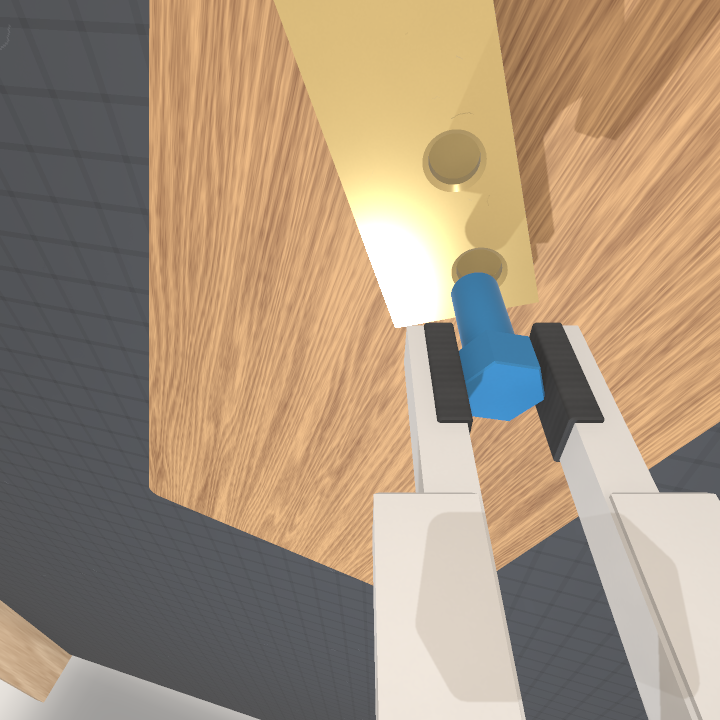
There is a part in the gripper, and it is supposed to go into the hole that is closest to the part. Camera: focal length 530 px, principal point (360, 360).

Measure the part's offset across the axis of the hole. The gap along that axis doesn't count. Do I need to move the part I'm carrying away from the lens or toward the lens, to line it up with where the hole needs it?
I need to move it away from the lens.
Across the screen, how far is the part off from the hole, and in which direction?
2 mm to the left
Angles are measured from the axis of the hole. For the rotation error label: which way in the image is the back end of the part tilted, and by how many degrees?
Right, 8°
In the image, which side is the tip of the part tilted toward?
Left
